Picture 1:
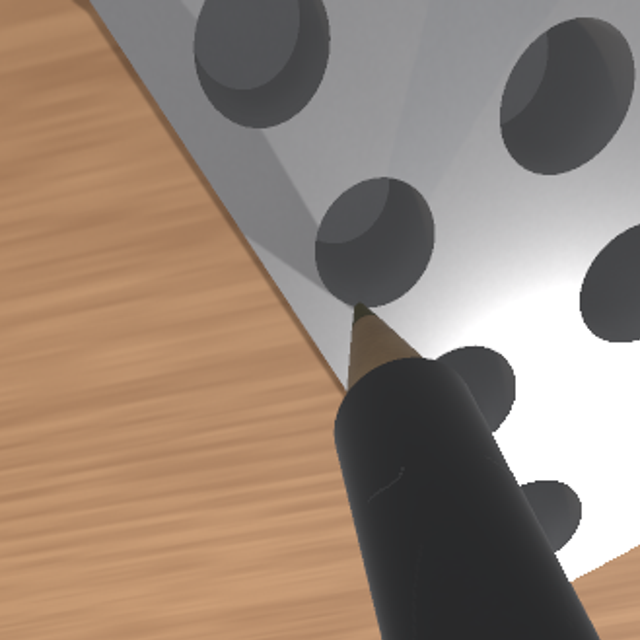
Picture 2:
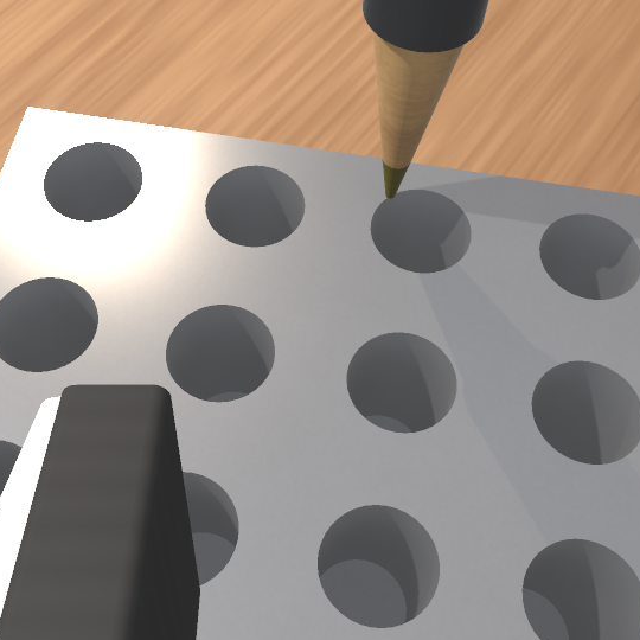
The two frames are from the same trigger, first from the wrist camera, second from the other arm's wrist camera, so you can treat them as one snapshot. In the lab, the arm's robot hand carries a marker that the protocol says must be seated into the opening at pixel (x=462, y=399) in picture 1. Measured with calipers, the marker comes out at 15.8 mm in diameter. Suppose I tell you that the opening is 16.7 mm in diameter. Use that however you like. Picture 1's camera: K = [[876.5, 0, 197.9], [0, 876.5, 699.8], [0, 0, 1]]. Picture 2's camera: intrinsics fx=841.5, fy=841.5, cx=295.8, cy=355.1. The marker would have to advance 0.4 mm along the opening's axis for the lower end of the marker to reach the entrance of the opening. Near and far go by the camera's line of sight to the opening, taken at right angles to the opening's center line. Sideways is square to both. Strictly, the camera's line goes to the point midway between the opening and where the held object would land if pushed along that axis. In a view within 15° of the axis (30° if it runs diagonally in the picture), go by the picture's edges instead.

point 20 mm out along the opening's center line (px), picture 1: x=498, y=458
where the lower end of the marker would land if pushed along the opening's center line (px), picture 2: x=389, y=196
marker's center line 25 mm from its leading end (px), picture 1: x=386, y=380
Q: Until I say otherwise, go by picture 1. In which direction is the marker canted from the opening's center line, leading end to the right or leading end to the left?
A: right
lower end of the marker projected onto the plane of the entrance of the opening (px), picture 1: x=359, y=307
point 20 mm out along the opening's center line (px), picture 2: x=251, y=122
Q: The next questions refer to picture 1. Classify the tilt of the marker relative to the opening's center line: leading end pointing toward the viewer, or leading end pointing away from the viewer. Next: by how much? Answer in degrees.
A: 0 degrees
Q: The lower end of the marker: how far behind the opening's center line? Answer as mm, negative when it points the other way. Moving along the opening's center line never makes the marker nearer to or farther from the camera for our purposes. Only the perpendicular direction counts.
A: -21.9
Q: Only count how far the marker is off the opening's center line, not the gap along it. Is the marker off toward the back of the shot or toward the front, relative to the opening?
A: Toward the front
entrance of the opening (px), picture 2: x=255, y=205
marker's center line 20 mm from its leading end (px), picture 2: x=405, y=108
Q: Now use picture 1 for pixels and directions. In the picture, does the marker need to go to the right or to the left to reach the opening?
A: It needs to go to the right.
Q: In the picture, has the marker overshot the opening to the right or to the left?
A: It has overshot to the left.
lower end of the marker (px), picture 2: x=390, y=195
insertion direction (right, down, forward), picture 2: [-0.02, 0.44, 0.90]
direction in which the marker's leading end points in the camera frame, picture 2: [-0.02, 0.48, 0.88]
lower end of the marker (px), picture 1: x=359, y=308
